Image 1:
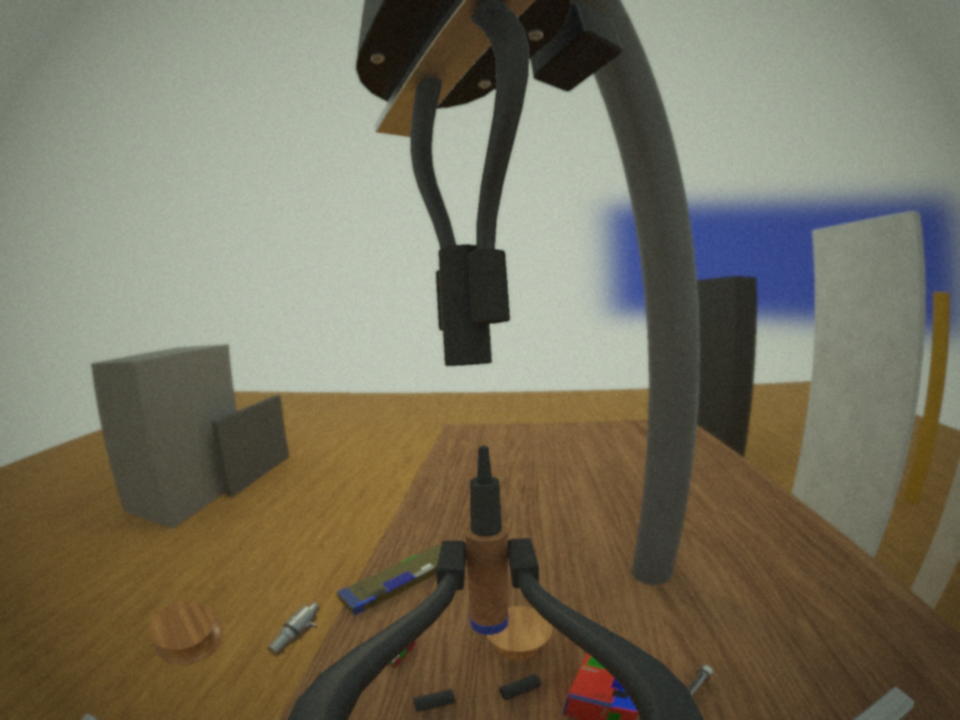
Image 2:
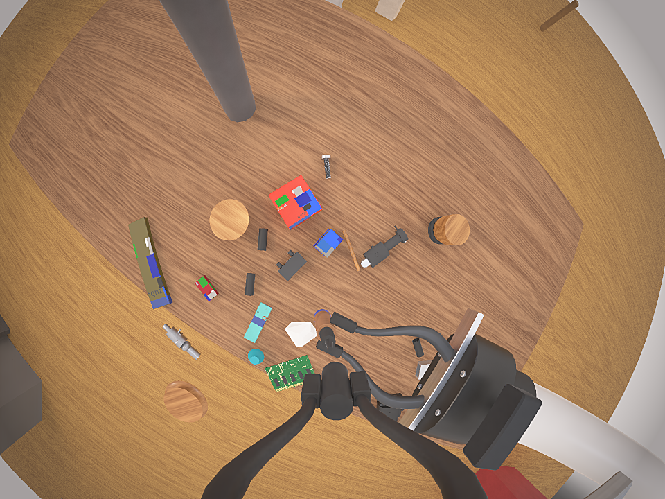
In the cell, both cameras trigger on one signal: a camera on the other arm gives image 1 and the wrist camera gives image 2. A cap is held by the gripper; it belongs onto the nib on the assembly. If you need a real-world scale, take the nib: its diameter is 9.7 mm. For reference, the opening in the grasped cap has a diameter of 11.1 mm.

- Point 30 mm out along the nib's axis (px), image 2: (336, 372)
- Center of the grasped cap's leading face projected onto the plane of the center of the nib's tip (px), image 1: (471, 449)
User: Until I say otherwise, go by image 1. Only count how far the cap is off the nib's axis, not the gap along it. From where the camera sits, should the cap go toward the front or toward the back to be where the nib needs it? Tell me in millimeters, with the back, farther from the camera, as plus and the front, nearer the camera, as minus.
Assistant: +1.6 mm
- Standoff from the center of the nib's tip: 24.0 mm
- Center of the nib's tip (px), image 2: (330, 348)
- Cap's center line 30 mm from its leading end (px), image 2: (336, 405)
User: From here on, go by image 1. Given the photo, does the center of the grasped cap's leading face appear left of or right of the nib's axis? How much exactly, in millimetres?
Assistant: Left, 3.3 mm
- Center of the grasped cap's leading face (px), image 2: (335, 373)
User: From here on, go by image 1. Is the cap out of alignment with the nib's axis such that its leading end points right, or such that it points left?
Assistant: Right
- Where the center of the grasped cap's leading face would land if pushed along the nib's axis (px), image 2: (330, 354)
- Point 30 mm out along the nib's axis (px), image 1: (479, 341)
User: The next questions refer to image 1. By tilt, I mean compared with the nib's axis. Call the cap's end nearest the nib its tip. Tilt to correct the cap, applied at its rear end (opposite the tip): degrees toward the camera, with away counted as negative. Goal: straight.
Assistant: 5°
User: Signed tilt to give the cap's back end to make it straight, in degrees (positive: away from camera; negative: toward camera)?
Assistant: -5°
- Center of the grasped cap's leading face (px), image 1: (468, 364)
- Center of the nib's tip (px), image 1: (483, 447)
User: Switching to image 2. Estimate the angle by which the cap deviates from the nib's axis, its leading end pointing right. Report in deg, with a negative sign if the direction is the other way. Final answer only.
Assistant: 5
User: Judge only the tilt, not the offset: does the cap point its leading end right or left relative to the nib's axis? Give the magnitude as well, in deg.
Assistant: Right, 5°
